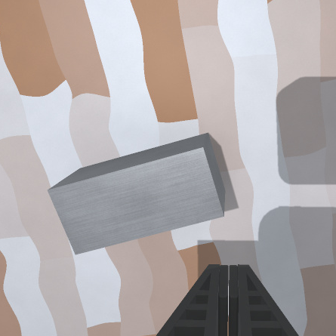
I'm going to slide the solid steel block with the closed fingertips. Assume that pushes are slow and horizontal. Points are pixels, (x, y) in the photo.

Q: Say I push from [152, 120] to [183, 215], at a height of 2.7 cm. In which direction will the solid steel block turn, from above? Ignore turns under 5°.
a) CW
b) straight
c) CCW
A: a

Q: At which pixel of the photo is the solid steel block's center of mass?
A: [145, 190]

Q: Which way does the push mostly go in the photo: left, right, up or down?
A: down
